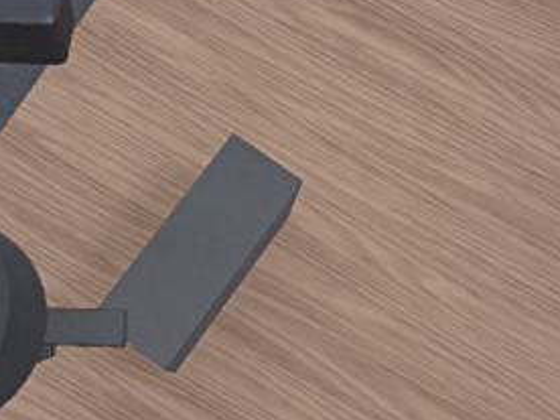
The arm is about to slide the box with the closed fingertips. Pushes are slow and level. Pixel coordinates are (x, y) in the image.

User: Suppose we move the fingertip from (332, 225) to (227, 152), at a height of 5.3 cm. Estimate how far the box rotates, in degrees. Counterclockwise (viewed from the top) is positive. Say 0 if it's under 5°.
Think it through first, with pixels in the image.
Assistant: In the image, it goes mostly left.
The center of mass is at (202, 260). Projected to the push's height, it's at (201, 256).
The push's line passes above the center of mass.
Pushing left, above the center of mass, turns it counterclockwise.
Answer: 37
